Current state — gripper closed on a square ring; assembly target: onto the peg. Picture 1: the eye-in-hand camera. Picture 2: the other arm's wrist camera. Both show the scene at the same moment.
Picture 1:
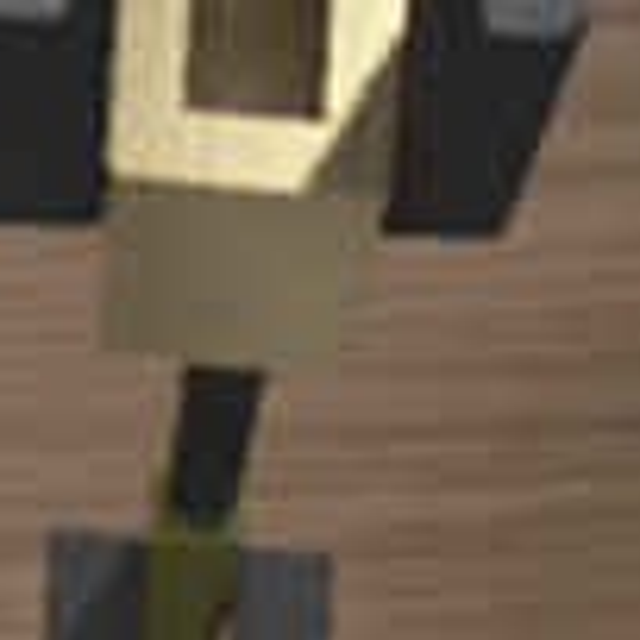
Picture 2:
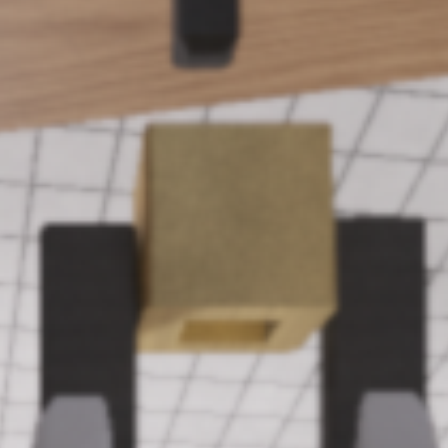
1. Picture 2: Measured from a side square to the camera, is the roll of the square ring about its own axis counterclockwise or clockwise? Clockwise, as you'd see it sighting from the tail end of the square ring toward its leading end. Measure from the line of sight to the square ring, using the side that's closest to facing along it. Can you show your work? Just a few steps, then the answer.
Across its leading end, its midline runs from (137, 159) to (313, 159)
Square to the camera, that would run from (137, 164) to (315, 154)
So it's rolled about 8° clockwise
Answer: clockwise
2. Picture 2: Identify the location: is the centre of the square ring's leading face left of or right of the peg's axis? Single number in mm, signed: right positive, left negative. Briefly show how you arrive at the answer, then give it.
Leading end at (225, 159), peg at (205, 62)
Gap along the axis ≈ 11.4 mm
Pushed straight on, it lands at (224, 53)
Its miss has a component of 19.7 px right
Scale that way ≈ 9.43 px/mm
Offset = 19.7 / 9.43 = 2.1 mm
Answer: 2.1
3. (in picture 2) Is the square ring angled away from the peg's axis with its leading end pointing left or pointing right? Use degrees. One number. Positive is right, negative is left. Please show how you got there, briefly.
Leading end at (225, 159)
10 mm back along its center line: (226, 252)
If it were straight, that would be at (226, 252)
The difference has a component of 0.0 px right
At about 9.55 px/mm, that's 0.0 / 9.55 = 0.0 mm
Its tail end leans asin(0.0 / 10) = 0° that way
Answer: 0
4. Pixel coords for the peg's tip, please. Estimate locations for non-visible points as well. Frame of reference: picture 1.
(232, 324)
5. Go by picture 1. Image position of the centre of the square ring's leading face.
(225, 245)
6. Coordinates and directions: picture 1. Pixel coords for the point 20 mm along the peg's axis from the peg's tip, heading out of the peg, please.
(266, 137)
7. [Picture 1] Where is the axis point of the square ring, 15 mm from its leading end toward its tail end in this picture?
(251, 87)
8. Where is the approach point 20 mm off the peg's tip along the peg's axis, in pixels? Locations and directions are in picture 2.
(206, 245)
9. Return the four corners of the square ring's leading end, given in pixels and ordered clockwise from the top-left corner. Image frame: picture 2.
(143, 119), (335, 120), (295, 193), (132, 193)
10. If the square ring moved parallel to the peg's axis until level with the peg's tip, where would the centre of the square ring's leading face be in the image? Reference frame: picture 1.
(208, 343)
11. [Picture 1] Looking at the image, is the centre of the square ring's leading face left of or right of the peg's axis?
left
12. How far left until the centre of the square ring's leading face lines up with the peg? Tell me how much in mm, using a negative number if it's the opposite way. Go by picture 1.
-1.6
